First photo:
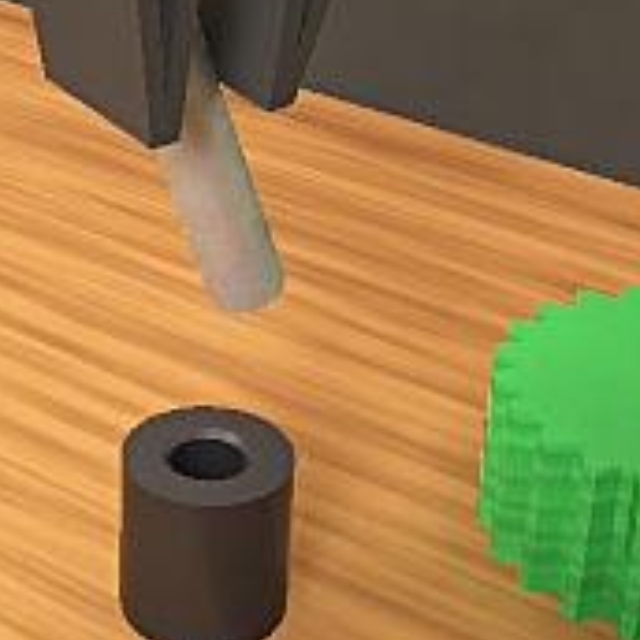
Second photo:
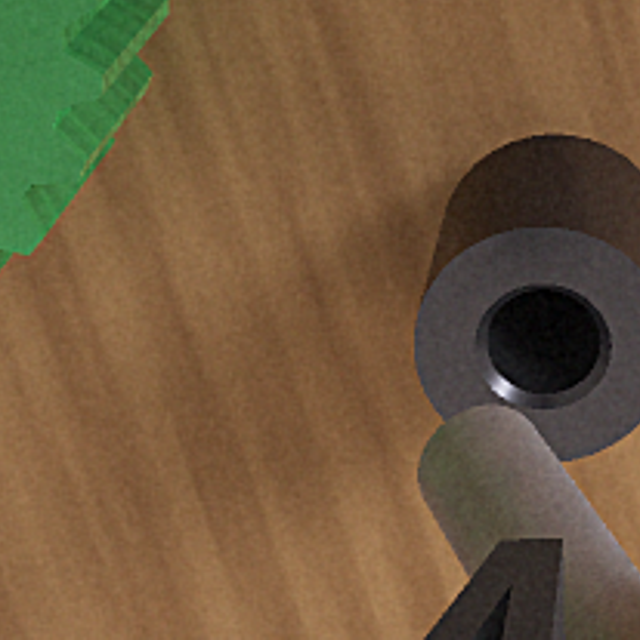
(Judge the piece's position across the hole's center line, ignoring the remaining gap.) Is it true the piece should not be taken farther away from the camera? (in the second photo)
No
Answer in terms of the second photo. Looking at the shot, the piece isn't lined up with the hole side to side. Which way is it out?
Left
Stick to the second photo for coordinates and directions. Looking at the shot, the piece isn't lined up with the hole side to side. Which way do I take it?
Right
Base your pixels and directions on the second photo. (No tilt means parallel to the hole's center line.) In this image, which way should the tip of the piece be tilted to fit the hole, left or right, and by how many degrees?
Right, 22 degrees
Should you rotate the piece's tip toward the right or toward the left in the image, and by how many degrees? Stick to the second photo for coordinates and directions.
Toward the right, 22°
